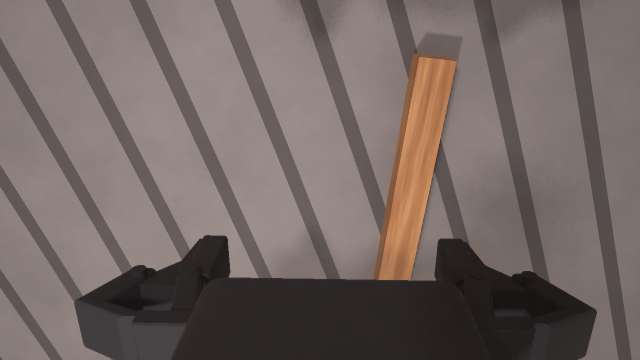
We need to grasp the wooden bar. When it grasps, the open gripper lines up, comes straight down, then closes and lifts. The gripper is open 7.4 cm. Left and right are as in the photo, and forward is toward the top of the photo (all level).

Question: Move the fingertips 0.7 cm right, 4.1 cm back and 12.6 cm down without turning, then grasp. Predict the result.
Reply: A finger hits the wooden bar on the way in.

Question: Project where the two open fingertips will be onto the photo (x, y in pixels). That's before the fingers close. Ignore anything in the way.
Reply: (285, 210) and (400, 211)

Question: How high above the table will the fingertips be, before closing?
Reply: 0.4 cm

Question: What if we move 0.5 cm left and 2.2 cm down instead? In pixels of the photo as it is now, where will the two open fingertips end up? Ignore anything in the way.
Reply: (227, 227) and (411, 229)

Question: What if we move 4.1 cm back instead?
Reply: (236, 347) and (426, 350)

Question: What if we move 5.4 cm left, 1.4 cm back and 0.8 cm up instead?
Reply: (78, 298) and (284, 302)

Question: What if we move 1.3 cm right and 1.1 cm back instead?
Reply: (267, 282) and (470, 285)

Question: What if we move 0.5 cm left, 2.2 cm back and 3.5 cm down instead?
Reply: (239, 257) and (404, 260)

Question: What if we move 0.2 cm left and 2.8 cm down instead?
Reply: (239, 220) and (417, 222)

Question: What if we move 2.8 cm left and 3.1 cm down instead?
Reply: (180, 216) and (354, 218)

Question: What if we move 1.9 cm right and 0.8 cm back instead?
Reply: (283, 274) and (488, 277)
